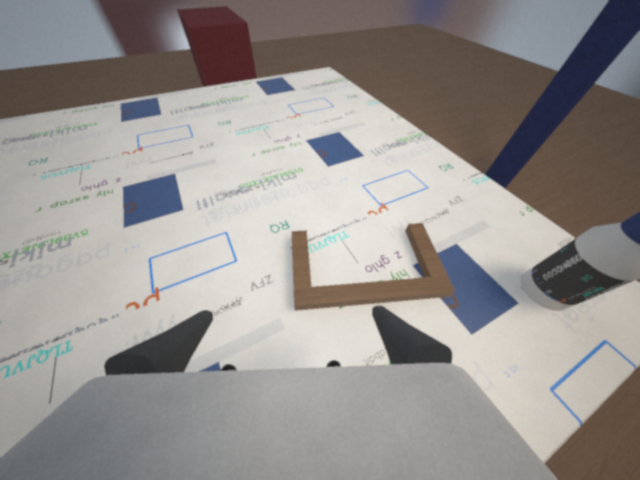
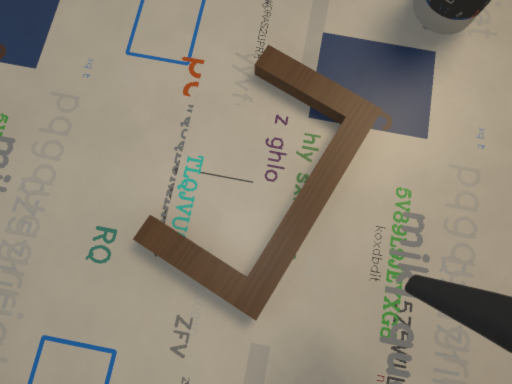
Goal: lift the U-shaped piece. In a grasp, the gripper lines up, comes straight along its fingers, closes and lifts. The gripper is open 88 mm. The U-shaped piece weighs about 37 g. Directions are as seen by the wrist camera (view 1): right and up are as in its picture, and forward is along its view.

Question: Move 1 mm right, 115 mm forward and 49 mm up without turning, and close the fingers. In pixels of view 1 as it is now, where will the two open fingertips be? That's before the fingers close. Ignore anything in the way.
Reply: (264, 233) and (348, 232)

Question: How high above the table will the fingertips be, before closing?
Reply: 21 mm

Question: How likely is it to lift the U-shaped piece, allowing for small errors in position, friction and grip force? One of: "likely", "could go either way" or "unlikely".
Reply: unlikely
